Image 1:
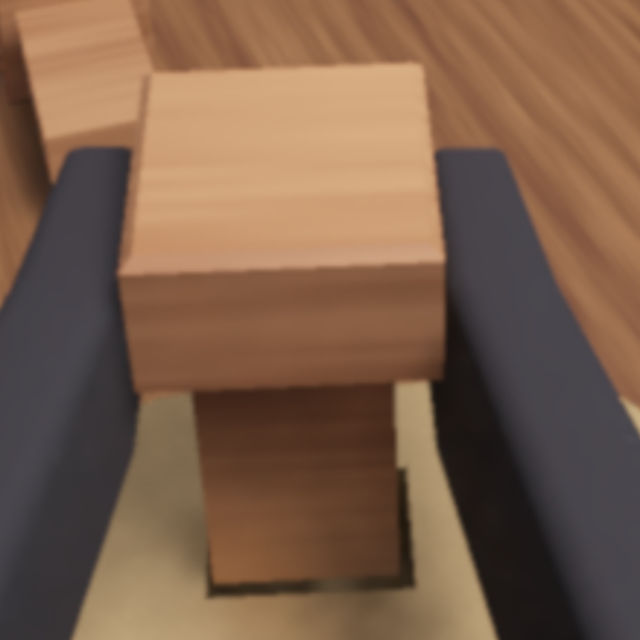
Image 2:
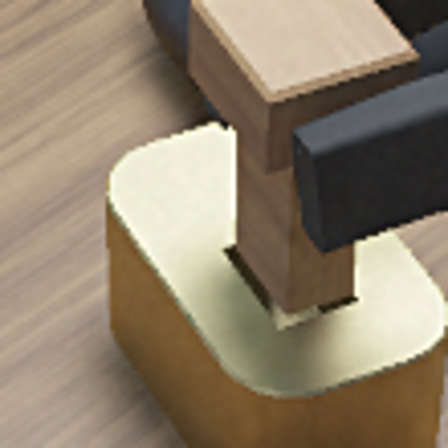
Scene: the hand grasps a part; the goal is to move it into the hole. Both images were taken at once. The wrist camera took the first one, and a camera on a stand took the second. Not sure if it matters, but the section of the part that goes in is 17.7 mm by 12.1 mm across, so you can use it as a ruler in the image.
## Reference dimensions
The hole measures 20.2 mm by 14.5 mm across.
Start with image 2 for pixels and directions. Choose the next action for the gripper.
It's lined up and straight, so push it straight in.
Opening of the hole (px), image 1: [310, 530]
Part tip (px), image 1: [305, 526]
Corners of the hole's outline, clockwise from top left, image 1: [211, 475], [407, 466], [416, 589], [205, 598]
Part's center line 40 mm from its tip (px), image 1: [286, 224]
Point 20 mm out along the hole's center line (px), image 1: [301, 391]
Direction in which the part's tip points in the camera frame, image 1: [0.02, 0.82, 0.57]
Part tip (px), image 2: [293, 270]
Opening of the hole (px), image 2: [290, 274]
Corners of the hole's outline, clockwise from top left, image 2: [220, 248], [300, 222], [360, 301], [279, 329]
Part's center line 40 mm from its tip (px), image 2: [302, 67]
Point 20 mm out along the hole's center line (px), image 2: [293, 178]
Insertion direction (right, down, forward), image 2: [-0.09, 0.57, 0.82]
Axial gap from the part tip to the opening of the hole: 1.2 mm
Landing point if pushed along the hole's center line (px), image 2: [293, 275]
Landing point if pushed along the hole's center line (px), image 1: [306, 534]
